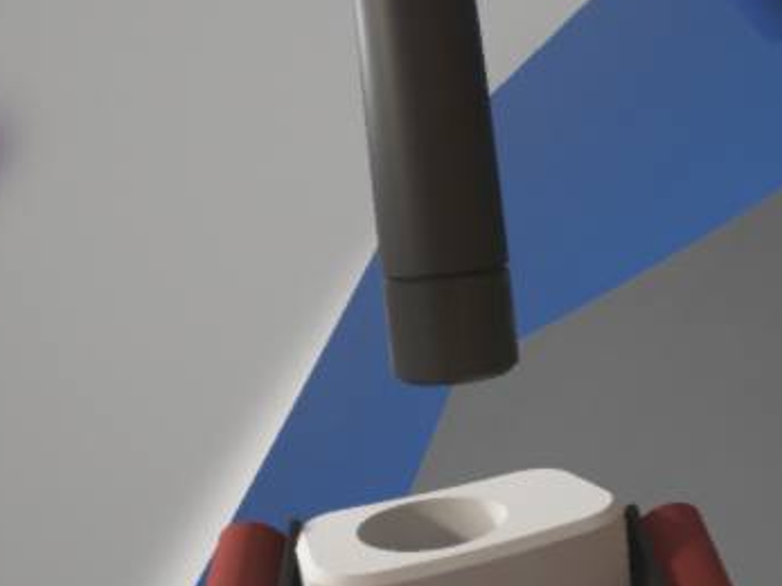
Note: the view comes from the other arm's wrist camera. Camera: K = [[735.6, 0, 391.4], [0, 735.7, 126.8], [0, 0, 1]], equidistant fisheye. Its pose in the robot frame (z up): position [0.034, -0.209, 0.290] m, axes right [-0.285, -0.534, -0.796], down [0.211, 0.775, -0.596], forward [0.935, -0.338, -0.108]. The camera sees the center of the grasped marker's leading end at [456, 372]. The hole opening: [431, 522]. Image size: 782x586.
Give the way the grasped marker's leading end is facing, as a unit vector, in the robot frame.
[0.04, 0.75, -0.66]
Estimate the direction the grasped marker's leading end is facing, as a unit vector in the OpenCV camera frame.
[0.11, 0.98, -0.14]
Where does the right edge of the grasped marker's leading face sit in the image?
[512, 365]
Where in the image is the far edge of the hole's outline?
[430, 498]
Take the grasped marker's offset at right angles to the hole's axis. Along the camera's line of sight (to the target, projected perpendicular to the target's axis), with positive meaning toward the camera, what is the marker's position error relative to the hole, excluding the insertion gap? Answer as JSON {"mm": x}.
{"mm": -11.4}
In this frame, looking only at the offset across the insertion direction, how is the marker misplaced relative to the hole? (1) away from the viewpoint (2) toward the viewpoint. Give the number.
1
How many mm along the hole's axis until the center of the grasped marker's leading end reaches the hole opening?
17.7 mm
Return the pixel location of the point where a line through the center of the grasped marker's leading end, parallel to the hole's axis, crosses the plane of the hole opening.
[472, 489]
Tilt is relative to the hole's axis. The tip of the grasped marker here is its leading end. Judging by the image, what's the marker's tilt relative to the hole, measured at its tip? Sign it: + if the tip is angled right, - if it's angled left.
-2°
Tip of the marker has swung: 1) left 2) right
1
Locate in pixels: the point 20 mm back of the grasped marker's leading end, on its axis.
[441, 233]
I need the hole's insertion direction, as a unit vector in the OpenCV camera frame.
[0.14, 0.97, -0.18]
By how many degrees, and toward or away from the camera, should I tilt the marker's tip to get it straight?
2 degrees, toward the camera.
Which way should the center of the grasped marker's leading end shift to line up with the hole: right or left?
left
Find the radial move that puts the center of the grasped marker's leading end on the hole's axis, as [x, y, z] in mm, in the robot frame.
[-8.8, 6.4, 7.0]
